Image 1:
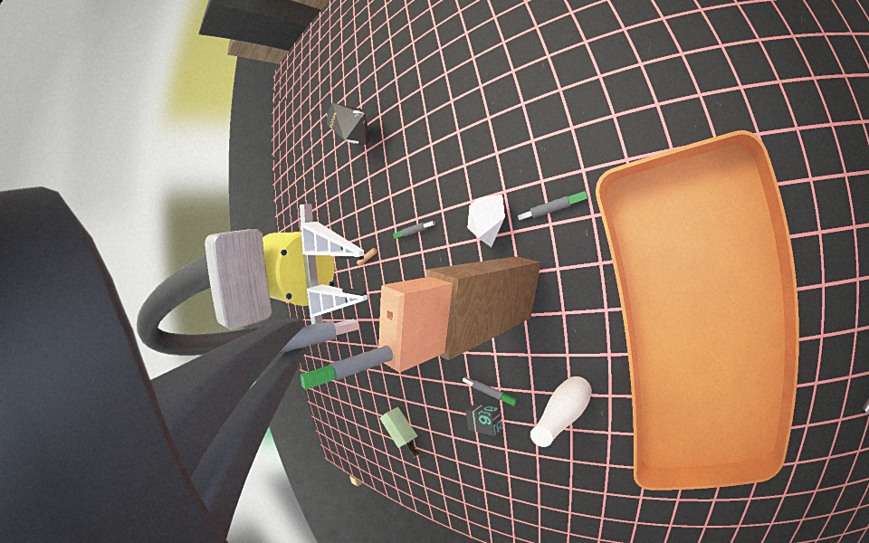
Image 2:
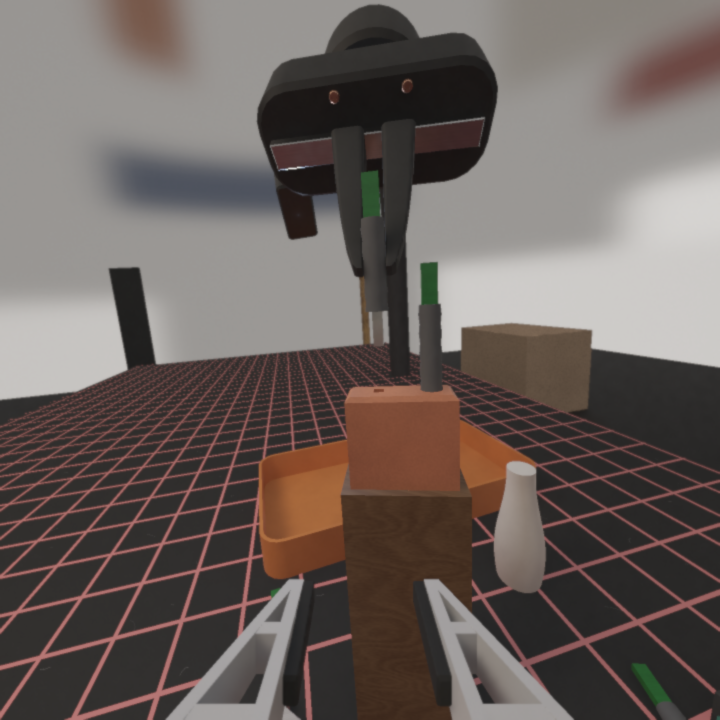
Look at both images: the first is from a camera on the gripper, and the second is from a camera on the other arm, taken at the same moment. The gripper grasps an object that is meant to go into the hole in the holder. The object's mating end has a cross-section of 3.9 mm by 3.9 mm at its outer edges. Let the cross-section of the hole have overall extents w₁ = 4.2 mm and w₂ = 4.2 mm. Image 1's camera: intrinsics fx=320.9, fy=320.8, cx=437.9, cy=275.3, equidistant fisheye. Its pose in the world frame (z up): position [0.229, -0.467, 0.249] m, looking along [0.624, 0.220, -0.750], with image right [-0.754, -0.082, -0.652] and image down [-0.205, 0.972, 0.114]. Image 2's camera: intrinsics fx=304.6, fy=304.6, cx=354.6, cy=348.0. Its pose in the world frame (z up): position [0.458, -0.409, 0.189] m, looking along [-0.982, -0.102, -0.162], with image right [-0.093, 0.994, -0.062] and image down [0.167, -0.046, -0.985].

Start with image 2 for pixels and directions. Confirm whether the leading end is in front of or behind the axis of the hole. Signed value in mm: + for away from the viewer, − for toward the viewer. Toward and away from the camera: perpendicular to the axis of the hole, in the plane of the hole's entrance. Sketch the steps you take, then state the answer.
Image 2: leading end at (378, 345), hole at (378, 390)
Image 1: leading end at (355, 324), hole at (389, 315)
Let g be the gap along the axis, d the offset away from image 2's camera, and s the offset to the right in image 2
s ≈ 0.9 mm
In image 2 it looks 17.2 mm out along the axis: 0.95 g + 0.3 d = 17.2
In image 1 it looks 16.1 mm out along the axis: 0.78 g - 0.57 d + 0.26 s = 16.1
Solving: g = 18.8 mm, d = -2.1 mm
Answer: -2.1

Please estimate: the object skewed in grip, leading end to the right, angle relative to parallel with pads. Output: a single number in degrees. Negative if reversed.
0

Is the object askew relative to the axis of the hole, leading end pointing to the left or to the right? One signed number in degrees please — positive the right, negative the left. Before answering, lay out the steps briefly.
Leading end at (378, 345)
50 mm back along its center line: (371, 208)
If it were straight, that would be at (372, 208)
The difference has a component of 0.6 px to the left
At about 2.79 px/mm, that's 0.6 / 2.79 = 0.2 mm
Its tail end leans asin(0.2 / 50) = 0° that way
Answer: 0
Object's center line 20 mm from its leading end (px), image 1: (317, 333)
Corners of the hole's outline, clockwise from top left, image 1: (387, 310), (392, 312), (392, 320), (386, 318)
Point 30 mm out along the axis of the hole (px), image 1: (337, 328)
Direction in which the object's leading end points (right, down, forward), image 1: [0.65, -0.11, 0.75]
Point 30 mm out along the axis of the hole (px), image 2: (375, 316)
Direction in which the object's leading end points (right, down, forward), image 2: [0.07, 0.98, 0.16]
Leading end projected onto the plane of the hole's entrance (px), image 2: (381, 392)
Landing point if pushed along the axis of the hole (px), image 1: (387, 316)
